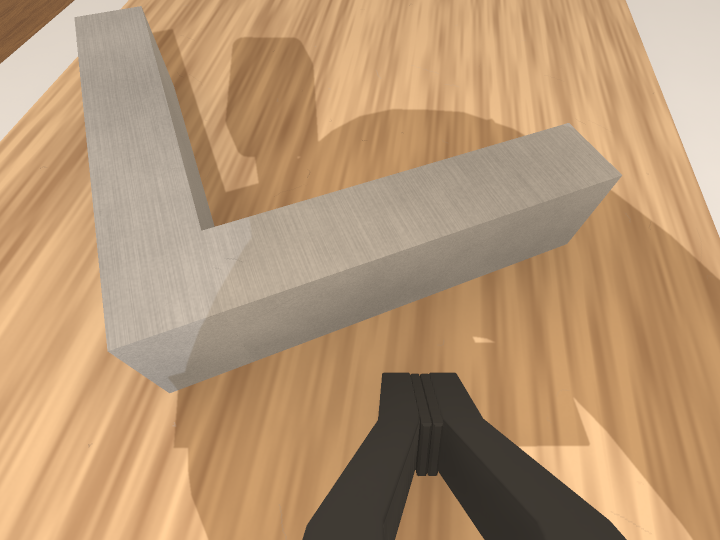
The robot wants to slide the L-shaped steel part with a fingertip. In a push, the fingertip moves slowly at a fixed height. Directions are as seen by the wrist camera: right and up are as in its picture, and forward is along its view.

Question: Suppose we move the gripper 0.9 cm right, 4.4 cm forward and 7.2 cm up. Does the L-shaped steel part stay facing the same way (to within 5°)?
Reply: No.

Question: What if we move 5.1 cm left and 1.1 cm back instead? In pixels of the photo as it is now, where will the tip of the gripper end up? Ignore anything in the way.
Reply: [202, 411]

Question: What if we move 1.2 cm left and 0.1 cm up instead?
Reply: [372, 394]

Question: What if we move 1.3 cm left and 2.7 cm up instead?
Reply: [366, 293]

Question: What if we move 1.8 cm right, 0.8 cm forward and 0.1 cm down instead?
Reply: [477, 390]
